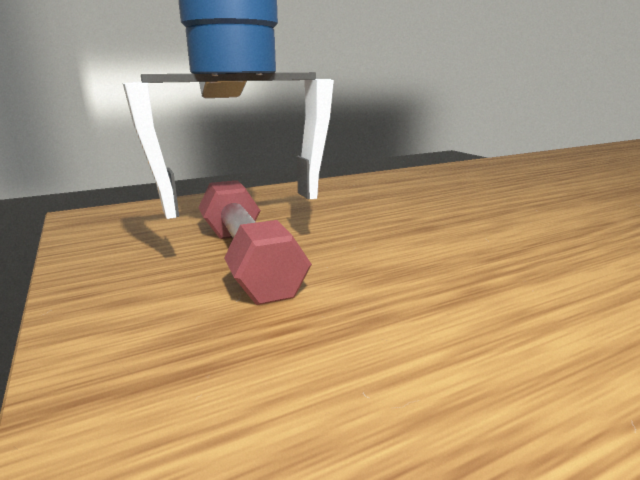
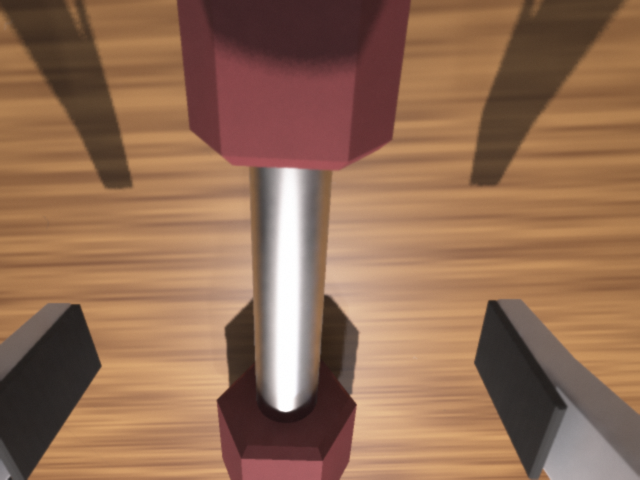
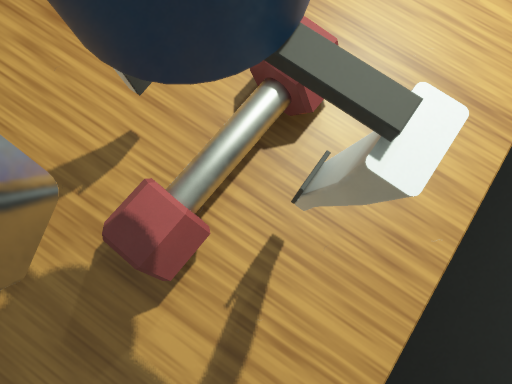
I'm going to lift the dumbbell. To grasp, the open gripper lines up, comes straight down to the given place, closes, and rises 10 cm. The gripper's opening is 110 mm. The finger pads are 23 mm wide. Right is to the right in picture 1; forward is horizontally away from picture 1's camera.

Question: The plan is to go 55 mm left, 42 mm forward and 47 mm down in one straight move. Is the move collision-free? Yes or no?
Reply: No
